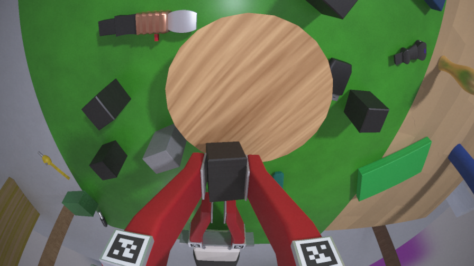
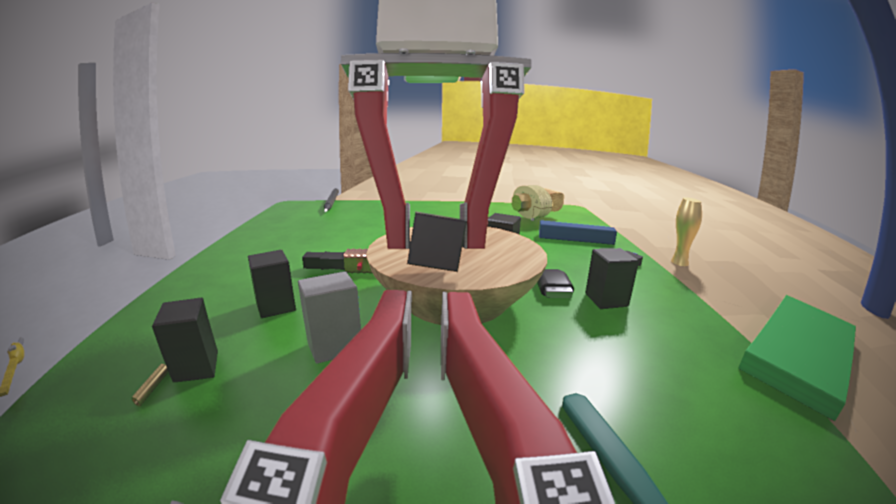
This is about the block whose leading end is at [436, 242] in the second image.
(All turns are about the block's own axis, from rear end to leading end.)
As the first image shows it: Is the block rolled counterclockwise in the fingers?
yes
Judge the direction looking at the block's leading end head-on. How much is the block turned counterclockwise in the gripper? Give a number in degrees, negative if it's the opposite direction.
-10
